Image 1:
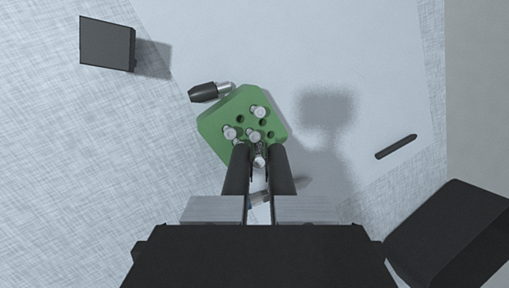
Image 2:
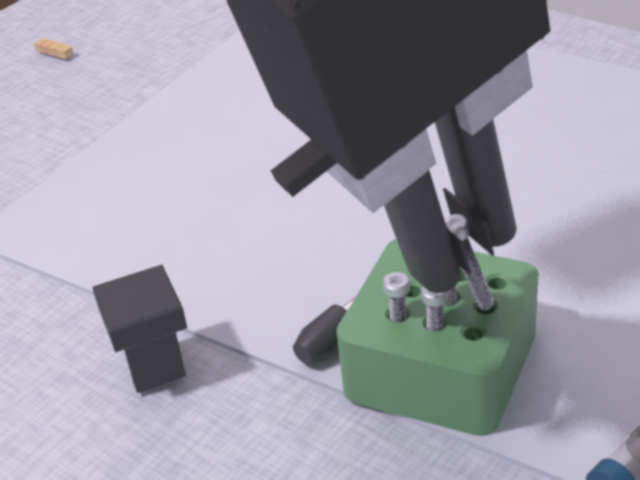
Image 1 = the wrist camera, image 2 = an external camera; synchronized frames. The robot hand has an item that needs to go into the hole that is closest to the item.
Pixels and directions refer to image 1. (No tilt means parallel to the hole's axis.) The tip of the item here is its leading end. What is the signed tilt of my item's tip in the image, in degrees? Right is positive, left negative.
17°

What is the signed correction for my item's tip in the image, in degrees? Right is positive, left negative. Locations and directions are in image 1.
-17°

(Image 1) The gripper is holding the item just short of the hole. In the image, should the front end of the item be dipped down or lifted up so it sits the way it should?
up

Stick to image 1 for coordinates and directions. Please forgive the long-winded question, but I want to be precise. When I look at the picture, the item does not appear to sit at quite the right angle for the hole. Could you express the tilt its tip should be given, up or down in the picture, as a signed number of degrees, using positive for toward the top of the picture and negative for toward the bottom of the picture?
+2°
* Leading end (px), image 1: (259, 145)
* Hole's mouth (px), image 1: (258, 144)
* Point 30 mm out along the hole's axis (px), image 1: (270, 156)
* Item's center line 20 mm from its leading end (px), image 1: (259, 152)
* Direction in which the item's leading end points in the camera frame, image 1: [0.00, -0.24, 0.97]
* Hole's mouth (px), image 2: (485, 305)
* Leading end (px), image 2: (485, 303)
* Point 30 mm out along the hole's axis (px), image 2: (486, 240)
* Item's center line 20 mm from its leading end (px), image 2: (471, 269)
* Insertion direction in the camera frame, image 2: [0.08, 0.78, 0.62]
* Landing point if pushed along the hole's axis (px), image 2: (485, 305)
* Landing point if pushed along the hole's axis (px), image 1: (258, 144)

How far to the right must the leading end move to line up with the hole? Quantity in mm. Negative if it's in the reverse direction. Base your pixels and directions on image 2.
0.0
